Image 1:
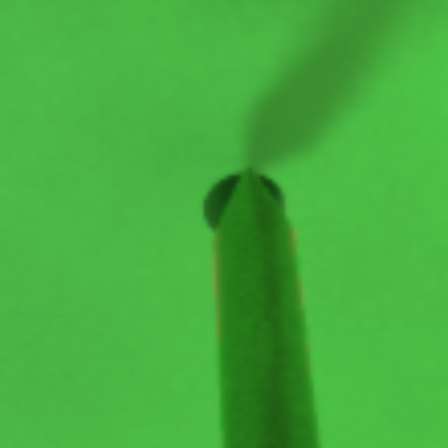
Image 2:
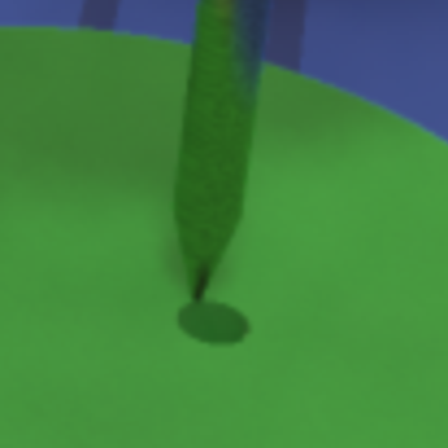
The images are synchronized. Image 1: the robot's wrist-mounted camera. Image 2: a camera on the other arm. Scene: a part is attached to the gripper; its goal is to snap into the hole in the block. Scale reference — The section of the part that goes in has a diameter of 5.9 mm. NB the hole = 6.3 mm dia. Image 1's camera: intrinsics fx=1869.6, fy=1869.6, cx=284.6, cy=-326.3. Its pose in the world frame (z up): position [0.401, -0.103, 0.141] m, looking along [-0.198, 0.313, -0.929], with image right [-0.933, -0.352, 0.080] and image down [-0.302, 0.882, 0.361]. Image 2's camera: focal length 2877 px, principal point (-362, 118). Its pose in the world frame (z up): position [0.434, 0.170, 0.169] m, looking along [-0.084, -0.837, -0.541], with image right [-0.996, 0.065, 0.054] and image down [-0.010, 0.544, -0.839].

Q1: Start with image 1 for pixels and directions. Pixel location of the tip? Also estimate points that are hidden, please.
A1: (248, 173)
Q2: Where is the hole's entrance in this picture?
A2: (244, 207)
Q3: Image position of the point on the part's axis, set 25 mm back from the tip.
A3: (266, 396)
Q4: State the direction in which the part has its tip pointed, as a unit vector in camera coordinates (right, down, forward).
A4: [-0.06, -0.30, 0.95]
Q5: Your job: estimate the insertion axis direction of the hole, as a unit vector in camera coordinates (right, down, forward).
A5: [-0.08, -0.36, 0.93]
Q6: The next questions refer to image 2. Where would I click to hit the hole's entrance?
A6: (213, 322)
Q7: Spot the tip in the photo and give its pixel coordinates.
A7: (196, 298)
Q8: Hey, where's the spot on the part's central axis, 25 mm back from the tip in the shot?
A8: (229, 41)
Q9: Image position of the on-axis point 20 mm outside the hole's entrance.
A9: (253, 124)
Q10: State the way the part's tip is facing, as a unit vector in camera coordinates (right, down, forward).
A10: [-0.01, 0.87, 0.50]
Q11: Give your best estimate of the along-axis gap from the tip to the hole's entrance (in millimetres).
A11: 0.2 mm
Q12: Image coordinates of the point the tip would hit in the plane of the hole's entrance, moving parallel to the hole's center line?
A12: (195, 300)
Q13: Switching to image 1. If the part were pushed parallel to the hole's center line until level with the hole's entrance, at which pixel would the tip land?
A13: (248, 171)
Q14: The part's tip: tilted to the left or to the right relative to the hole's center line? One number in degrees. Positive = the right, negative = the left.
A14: 0.6
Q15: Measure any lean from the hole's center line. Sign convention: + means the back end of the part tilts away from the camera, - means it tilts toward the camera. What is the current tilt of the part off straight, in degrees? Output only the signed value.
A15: -3.8
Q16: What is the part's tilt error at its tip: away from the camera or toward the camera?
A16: The tip is off by 3.8° away from the camera.
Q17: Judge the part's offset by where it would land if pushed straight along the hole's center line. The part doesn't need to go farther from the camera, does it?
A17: Yes, it does.
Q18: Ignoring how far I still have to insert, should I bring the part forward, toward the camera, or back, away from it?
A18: I should bring it back.
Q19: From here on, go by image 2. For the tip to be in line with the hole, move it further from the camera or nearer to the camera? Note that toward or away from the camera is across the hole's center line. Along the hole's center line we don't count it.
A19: nearer
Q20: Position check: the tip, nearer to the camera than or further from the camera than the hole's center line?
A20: further
